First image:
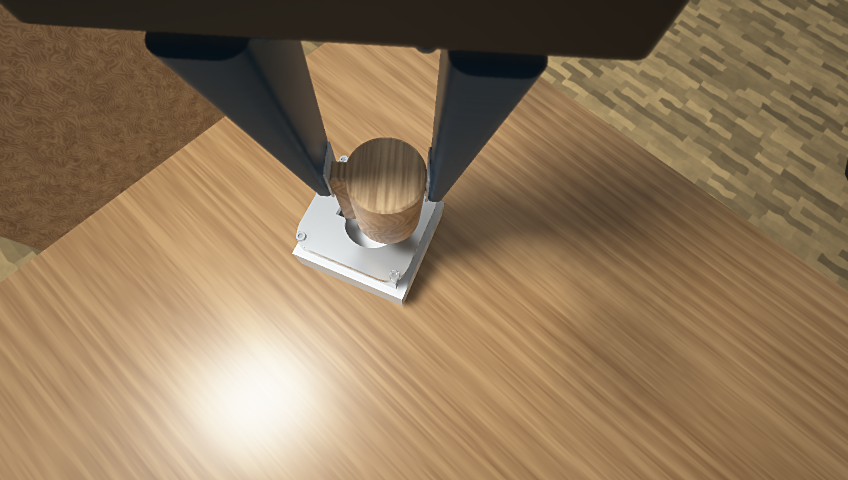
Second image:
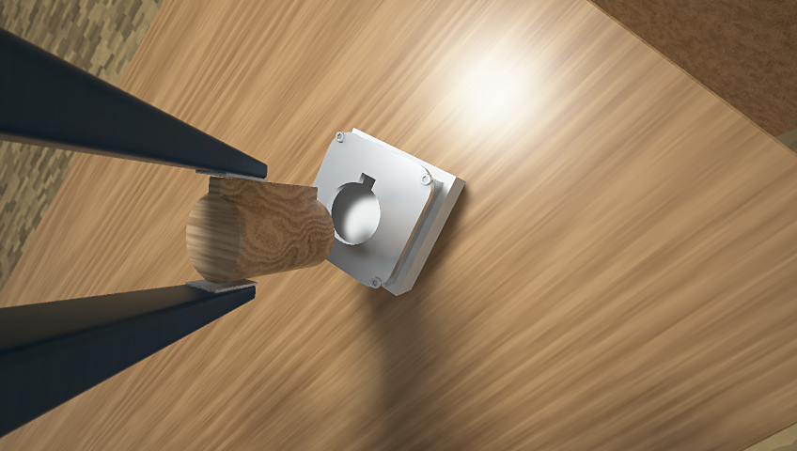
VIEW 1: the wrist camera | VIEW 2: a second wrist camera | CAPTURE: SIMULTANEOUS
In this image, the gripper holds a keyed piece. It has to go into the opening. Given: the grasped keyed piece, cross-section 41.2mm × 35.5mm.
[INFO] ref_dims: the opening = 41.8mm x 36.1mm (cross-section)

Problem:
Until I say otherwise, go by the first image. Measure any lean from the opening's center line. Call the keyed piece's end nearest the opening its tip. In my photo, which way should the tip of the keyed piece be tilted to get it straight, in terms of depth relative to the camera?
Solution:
Toward the camera
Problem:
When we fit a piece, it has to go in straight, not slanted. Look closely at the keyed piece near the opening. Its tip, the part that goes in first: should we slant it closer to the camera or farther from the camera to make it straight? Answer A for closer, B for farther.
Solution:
A
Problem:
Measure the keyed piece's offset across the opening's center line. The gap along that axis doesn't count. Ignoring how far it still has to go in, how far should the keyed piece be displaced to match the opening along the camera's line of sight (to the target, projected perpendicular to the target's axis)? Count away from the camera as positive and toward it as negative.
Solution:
+9.4 mm
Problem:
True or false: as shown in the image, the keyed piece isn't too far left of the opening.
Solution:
True
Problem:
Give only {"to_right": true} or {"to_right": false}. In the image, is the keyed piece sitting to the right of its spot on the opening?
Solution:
{"to_right": true}
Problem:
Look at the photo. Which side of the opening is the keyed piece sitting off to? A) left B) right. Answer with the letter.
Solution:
B
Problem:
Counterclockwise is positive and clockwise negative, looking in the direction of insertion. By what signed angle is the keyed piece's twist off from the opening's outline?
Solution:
+20°
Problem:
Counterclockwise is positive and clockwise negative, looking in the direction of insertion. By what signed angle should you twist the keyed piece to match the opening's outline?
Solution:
-20°
